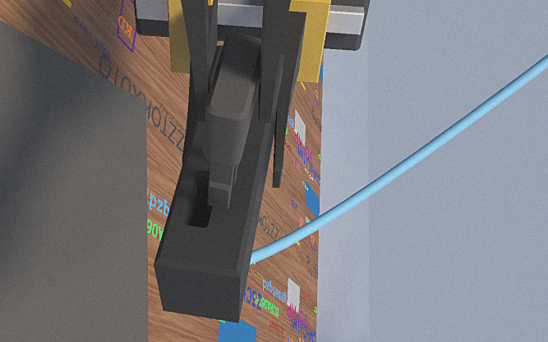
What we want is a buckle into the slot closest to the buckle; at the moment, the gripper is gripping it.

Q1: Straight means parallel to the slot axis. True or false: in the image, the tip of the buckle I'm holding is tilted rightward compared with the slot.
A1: False
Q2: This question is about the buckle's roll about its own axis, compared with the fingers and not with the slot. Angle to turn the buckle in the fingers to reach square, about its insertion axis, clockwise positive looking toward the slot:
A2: -12°
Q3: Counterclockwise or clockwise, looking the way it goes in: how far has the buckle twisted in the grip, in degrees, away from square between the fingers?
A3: clockwise, 12 degrees
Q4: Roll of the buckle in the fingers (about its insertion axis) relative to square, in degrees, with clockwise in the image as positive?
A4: 12°
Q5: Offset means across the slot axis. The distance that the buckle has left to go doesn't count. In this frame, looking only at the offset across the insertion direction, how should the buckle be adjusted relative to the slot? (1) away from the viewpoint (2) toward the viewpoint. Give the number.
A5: 2
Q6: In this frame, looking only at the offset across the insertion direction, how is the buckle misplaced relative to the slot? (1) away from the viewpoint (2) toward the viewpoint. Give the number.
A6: 1
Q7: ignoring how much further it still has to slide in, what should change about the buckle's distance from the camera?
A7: make it closer
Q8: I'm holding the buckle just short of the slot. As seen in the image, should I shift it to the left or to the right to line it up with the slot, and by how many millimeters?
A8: To the left, 6 mm
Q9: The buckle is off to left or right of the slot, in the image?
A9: Right
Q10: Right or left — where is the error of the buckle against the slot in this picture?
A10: Right
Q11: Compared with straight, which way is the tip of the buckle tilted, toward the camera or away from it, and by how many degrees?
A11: Away from the camera, 9°
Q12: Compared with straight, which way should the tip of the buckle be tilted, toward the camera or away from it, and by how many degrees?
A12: Toward the camera, 9°
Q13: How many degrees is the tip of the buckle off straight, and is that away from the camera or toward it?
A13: 9°, away from the camera
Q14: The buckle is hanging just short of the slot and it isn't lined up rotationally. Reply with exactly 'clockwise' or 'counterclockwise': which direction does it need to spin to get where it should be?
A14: counterclockwise
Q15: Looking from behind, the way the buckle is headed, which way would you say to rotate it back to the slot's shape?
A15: Counterclockwise.
